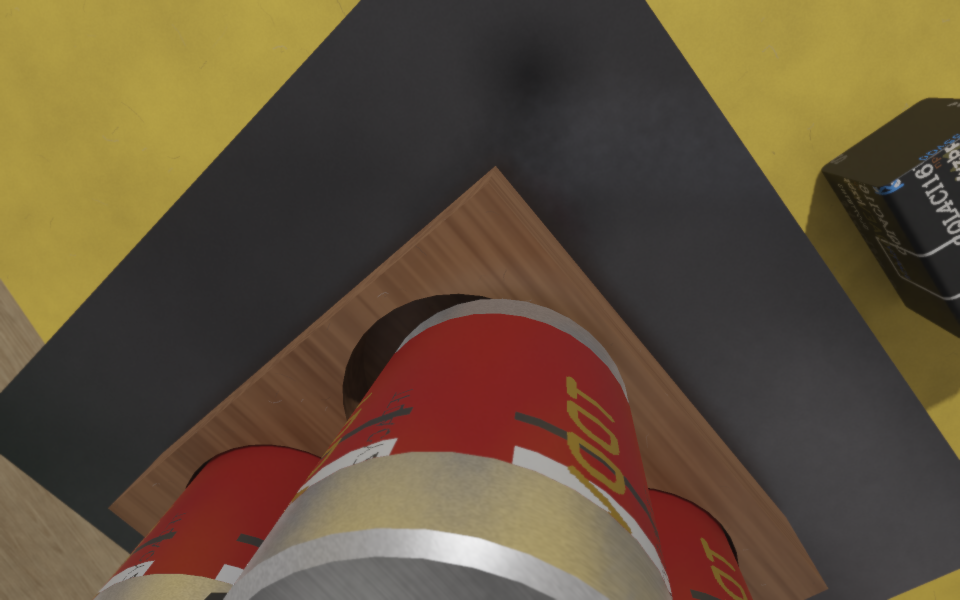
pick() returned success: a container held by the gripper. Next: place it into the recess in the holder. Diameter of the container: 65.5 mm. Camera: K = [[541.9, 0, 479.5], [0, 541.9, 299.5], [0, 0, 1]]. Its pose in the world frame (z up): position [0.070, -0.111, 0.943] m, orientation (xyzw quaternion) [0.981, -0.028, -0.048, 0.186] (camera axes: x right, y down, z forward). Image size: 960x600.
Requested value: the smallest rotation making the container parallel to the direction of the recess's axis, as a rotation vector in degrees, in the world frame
[3, 3, 0]

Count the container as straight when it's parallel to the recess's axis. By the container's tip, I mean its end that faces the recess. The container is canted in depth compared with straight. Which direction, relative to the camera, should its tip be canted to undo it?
Toward the camera

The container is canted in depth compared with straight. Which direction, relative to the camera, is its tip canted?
Away from the camera

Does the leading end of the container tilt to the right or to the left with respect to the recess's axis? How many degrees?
4° right

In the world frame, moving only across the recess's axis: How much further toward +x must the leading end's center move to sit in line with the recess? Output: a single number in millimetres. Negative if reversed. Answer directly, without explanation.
-12

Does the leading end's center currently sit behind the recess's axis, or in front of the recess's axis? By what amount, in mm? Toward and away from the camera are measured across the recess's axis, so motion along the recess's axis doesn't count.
4 mm in front

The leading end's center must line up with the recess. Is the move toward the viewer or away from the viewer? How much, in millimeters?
4 mm away

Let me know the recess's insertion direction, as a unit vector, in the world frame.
[0.00, 0.00, -1.00]

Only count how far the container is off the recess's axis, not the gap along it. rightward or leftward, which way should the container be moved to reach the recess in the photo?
leftward

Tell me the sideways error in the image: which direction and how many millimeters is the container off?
Right, 11 mm
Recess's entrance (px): (462, 407)
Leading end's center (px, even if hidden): (502, 411)
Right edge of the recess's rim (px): (583, 426)
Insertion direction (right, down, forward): [0.08, -0.37, 0.93]
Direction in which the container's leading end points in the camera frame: [0.14, -0.33, 0.93]
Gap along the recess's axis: 4 mm
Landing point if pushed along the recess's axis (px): (503, 402)
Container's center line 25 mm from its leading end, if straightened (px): (497, 473)
